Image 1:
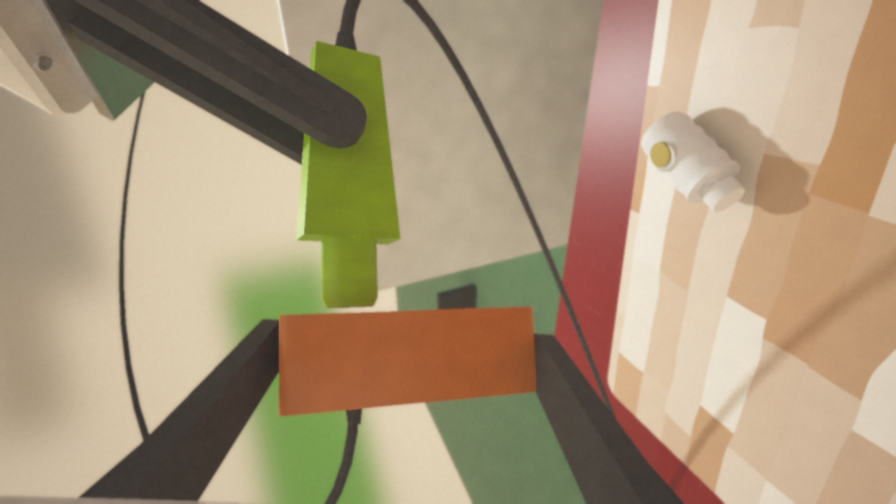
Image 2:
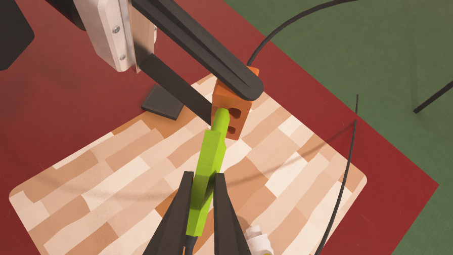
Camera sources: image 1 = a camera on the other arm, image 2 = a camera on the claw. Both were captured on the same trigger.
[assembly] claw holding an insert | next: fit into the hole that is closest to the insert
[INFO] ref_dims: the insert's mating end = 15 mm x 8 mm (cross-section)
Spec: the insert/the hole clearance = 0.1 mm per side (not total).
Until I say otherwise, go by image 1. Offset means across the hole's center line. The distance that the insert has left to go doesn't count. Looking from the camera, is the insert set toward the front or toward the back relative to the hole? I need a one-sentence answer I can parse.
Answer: It is set toward the front.
